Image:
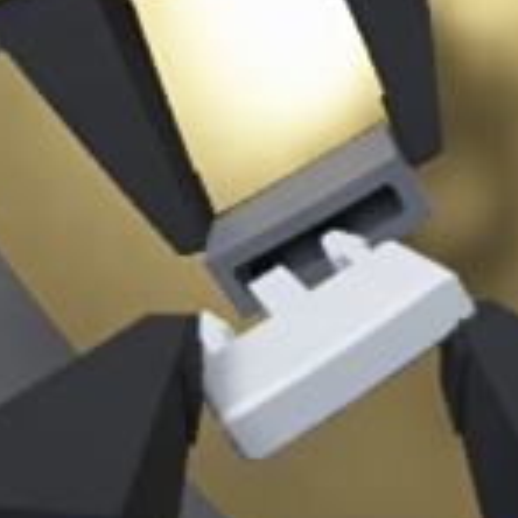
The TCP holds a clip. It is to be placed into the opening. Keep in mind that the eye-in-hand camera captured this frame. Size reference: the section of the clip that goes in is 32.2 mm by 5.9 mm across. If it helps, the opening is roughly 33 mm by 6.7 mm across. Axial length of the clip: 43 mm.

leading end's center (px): [273, 288]
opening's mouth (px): [318, 241]
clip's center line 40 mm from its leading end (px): [346, 364]
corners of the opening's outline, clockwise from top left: [230, 270], [389, 181], [408, 210], [249, 298]
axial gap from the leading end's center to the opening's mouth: 10.0 mm
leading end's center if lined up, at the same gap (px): [320, 263]
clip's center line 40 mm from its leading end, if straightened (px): [267, 413]
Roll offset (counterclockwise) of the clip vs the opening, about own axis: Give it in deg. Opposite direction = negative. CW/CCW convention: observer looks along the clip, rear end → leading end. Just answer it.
-2
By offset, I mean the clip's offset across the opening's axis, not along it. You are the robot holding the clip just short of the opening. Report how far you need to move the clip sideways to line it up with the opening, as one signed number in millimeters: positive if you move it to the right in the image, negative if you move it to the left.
+8.0 mm
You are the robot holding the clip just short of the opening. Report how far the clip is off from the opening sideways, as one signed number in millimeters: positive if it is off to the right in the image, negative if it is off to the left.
-8.0 mm
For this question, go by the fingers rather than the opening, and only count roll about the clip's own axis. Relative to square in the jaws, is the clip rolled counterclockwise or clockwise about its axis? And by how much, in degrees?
counterclockwise, 29°
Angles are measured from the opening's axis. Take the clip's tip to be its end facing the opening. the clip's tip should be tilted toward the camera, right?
yes
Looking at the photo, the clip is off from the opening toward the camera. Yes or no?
No
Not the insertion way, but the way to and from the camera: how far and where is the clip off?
4.6 mm too far from the camera
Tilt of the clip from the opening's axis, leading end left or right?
left
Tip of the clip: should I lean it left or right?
Right.
